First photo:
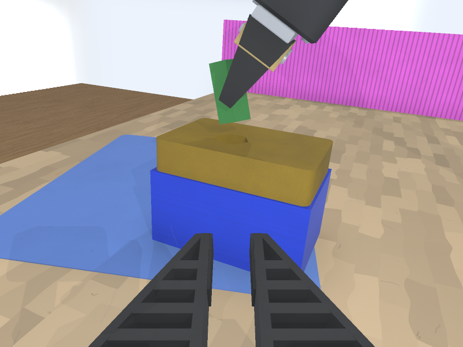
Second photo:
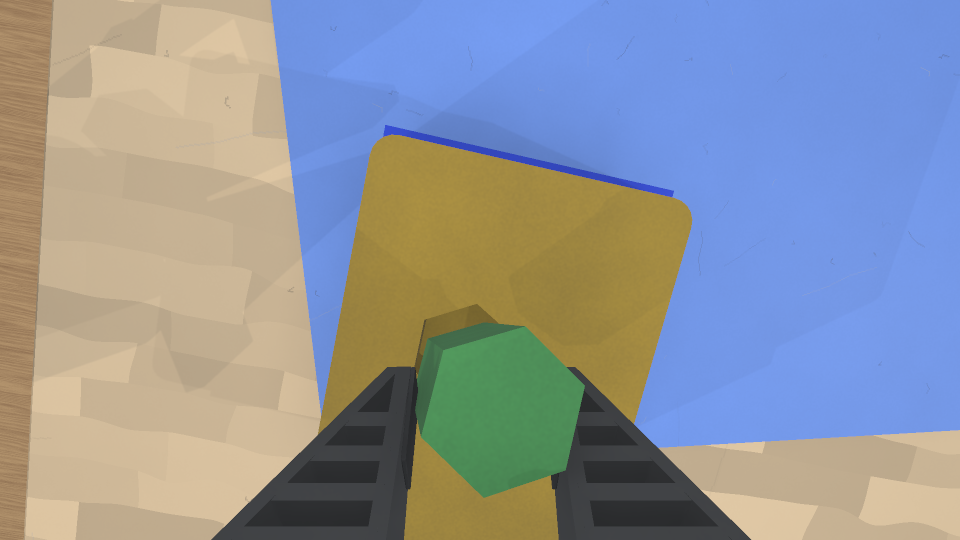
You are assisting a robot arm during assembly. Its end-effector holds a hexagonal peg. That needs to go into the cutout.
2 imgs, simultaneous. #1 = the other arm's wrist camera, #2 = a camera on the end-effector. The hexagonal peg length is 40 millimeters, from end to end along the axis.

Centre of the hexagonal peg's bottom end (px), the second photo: [469, 379]
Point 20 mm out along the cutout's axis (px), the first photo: [233, 111]
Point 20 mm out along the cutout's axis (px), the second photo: [462, 388]
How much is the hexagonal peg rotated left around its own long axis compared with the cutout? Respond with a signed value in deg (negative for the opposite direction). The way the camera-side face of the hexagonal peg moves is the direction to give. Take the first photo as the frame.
3
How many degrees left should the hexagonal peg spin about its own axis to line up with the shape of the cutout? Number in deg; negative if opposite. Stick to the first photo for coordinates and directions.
-3
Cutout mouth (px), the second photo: [465, 355]
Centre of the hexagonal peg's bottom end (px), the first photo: [234, 121]
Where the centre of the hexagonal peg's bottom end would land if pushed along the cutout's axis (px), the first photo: [233, 138]
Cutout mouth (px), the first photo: [231, 138]
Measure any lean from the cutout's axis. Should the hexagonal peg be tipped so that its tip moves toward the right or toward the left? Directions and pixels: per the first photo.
Its tip should move toward the left.
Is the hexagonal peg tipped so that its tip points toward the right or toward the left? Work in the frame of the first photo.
Its tip points toward the right.
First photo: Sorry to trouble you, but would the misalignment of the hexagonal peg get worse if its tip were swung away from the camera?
No
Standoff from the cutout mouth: 12.7 mm
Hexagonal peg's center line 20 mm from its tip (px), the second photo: [483, 392]
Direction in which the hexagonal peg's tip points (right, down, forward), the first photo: [0.17, 0.97, 0.20]
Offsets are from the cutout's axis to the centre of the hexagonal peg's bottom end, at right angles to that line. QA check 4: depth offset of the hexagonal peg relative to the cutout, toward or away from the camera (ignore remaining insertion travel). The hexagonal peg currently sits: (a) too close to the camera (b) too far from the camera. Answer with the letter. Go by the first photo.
b
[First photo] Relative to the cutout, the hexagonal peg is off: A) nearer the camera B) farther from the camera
B
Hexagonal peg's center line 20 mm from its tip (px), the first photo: [229, 92]
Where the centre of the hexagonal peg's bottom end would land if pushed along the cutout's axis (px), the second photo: [470, 359]
